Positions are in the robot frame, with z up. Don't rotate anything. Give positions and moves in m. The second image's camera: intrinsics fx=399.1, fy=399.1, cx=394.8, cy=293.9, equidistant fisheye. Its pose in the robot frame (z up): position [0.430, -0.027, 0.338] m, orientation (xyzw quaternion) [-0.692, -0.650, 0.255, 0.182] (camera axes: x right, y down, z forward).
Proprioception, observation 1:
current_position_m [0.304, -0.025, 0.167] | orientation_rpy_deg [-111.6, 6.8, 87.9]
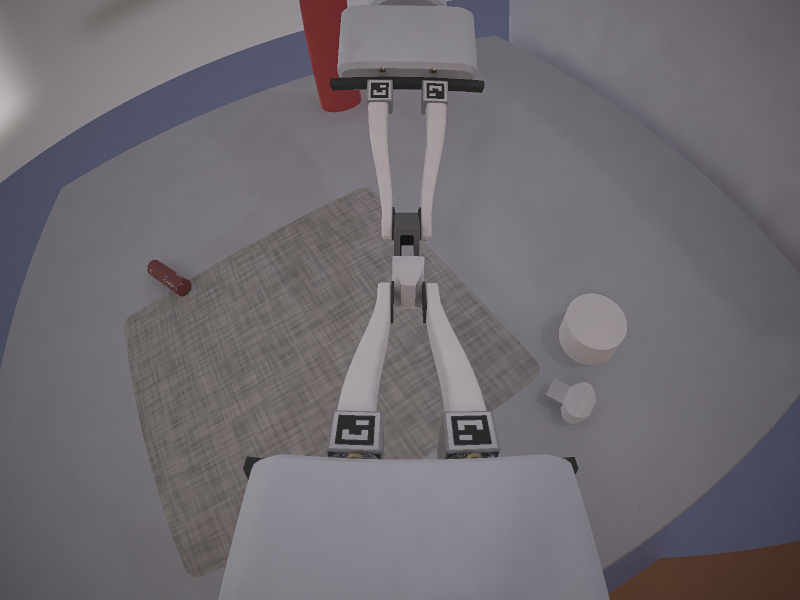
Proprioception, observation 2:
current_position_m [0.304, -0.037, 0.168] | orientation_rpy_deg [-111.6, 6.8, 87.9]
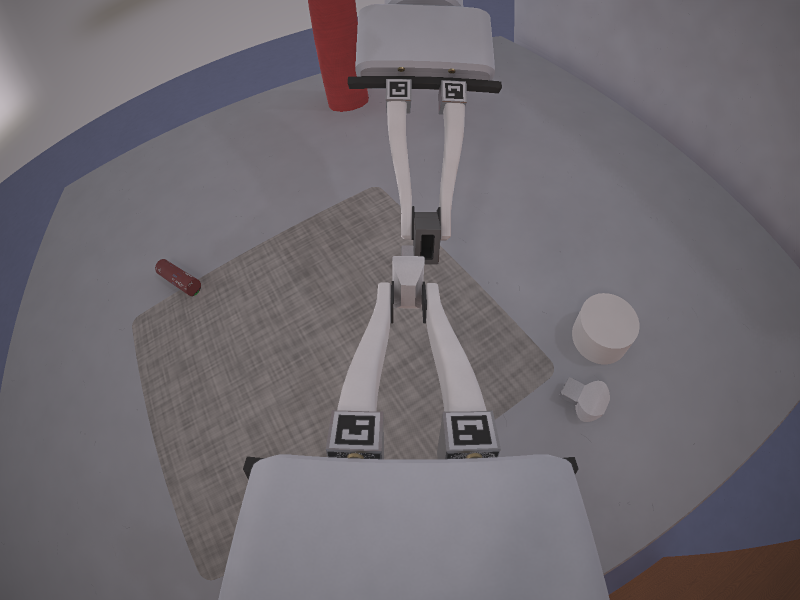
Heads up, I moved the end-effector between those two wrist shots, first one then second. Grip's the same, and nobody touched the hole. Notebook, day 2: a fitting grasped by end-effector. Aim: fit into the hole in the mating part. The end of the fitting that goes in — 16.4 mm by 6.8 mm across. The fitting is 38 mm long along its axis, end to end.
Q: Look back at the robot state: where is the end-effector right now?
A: [0.304, -0.037, 0.168]
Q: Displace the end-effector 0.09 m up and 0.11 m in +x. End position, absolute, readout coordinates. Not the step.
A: [0.414, -0.037, 0.258]
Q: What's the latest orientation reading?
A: [-111.6, 6.8, 87.9]
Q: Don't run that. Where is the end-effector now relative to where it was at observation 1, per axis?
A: [0.000, -0.012, 0.001]
